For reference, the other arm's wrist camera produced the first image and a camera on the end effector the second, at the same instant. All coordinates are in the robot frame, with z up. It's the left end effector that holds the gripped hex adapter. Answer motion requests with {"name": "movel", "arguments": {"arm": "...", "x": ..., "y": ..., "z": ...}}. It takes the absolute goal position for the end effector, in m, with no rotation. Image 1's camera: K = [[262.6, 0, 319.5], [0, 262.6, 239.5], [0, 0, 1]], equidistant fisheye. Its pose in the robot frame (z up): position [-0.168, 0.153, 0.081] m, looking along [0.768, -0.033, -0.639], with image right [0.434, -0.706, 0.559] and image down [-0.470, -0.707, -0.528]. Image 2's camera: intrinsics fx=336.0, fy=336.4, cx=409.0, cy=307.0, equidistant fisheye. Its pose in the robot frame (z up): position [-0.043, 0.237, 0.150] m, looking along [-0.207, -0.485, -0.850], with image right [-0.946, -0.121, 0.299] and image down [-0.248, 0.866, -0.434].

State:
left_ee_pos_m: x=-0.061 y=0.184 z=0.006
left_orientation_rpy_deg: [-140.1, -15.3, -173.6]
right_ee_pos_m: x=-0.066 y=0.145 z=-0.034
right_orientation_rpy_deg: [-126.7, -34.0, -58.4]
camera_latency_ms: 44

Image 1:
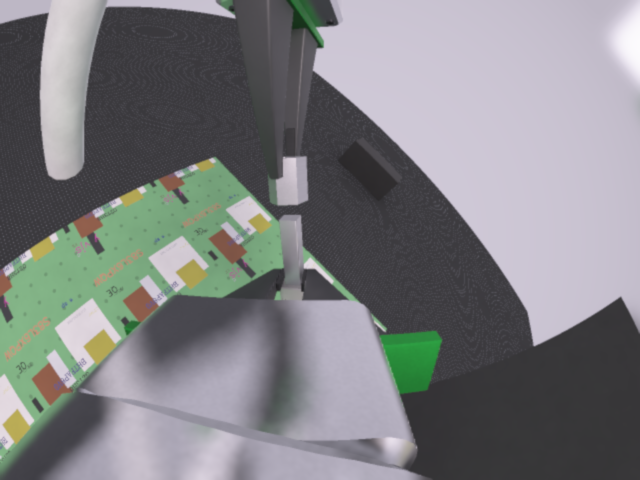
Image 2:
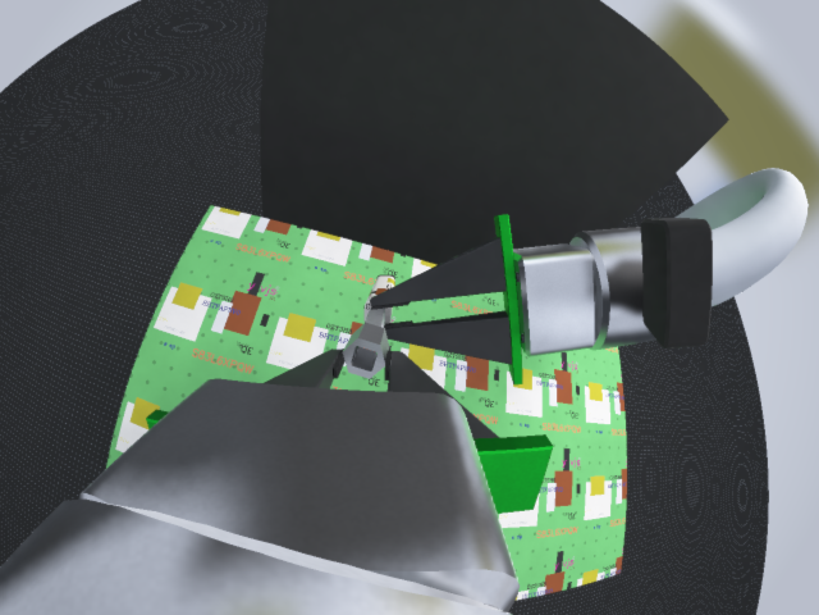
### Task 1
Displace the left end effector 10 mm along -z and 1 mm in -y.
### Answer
{"name": "movel", "arguments": {"arm": "left", "x": -0.061, "y": 0.183, "z": -0.004}}
